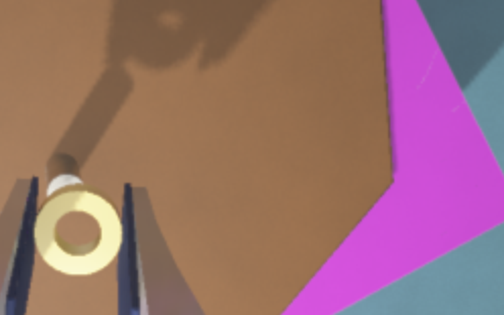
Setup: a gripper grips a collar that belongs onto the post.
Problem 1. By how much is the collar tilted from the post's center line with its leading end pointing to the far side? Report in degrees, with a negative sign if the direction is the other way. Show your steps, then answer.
If it were straight, the collar would be seen about 17° from end-on
It's seen about 16° from end-on
Its rear end leans 17 - 16 = 1° to the near side, so its leading end points to the far side
So: 1
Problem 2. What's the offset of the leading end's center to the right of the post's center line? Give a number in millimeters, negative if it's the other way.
0.9
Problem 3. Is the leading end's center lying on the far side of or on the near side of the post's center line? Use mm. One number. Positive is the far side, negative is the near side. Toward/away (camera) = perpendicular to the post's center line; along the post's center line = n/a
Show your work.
Leading end at [78, 223], post at [66, 192]
Gap along the axis ≈ 12.3 mm
Pushed straight on, it lands at [74, 203]
Its miss has a component of 12.6 px to the far side
Scale that way ≈ 5.23 px/mm
Offset = 12.6 / 5.23 = 2.4 mm
So: 2.4
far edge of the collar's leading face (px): [86, 262]
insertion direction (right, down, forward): [0.00, -0.22, 0.98]
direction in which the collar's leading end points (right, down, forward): [0.09, -0.21, 0.97]
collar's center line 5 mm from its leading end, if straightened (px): [80, 232]
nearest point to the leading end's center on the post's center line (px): [70, 211]
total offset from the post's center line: 2.6 mm
